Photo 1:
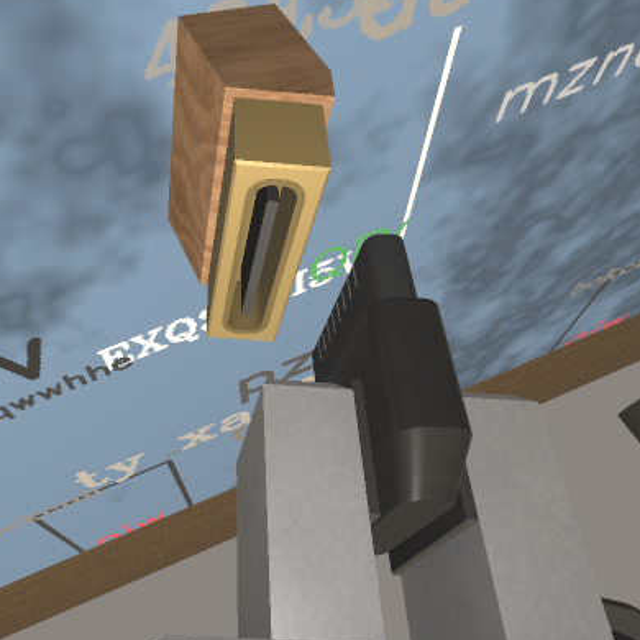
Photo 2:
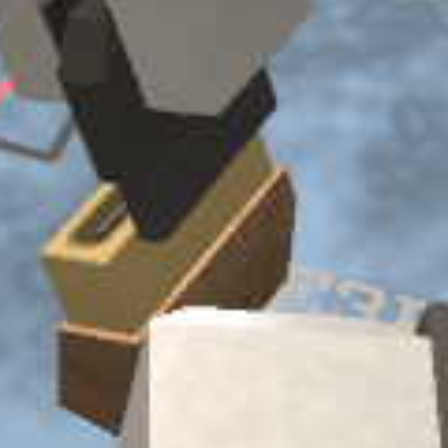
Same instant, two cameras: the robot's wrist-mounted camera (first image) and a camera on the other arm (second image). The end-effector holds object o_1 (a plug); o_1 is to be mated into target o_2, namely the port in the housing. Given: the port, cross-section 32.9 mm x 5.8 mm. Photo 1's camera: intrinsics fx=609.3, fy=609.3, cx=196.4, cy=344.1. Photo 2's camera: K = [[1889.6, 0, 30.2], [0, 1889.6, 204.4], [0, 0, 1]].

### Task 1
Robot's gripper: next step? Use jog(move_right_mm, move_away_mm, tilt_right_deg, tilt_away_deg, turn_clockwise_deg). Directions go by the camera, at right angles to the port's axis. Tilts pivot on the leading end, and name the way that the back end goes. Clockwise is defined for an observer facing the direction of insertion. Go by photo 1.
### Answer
jog(-13.5, -5.9, -2, -2, 0)
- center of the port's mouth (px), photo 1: (258, 268)
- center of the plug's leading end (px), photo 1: (351, 304)
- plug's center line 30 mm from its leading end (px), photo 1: (384, 497)
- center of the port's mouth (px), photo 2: (145, 174)
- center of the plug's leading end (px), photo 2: (210, 169)
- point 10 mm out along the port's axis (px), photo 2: (123, 119)
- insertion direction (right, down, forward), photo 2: [0.35, 0.79, 0.51]
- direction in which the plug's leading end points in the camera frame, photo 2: [0.33, 0.77, 0.55]
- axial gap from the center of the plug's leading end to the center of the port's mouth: 4 mm
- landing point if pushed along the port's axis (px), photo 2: (218, 192)
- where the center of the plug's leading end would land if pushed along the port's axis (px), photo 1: (348, 283)
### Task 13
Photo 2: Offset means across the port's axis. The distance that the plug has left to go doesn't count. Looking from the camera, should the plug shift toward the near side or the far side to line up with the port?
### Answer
Far side
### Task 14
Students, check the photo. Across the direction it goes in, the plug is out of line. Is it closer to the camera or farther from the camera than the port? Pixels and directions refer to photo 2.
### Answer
Closer
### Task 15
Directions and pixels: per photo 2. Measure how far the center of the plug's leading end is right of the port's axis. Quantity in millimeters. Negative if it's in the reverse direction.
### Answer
9
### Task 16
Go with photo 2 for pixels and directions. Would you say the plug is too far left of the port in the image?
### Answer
No
